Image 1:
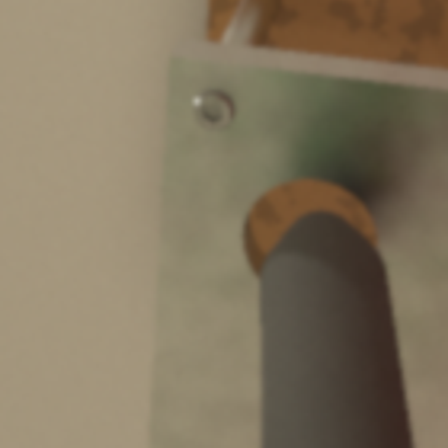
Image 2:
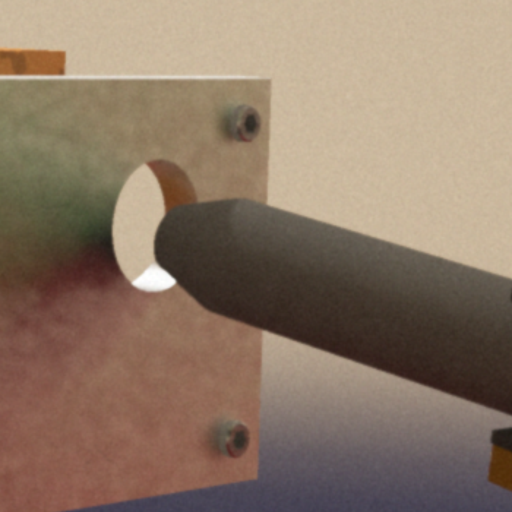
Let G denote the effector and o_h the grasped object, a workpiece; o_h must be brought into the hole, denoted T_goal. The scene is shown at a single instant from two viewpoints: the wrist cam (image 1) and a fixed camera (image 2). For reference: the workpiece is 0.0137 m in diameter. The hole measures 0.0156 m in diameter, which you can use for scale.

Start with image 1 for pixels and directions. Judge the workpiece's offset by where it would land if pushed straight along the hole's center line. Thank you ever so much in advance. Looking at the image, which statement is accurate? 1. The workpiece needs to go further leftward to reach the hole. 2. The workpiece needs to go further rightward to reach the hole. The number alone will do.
1

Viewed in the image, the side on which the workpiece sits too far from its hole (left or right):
Right

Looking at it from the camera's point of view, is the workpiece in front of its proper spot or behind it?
front

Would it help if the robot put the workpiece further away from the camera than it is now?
Yes

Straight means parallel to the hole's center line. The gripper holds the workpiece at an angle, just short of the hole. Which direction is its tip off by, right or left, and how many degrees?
Left, 8.8 degrees

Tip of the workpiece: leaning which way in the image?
Left

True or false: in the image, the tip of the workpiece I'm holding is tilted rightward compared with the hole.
False
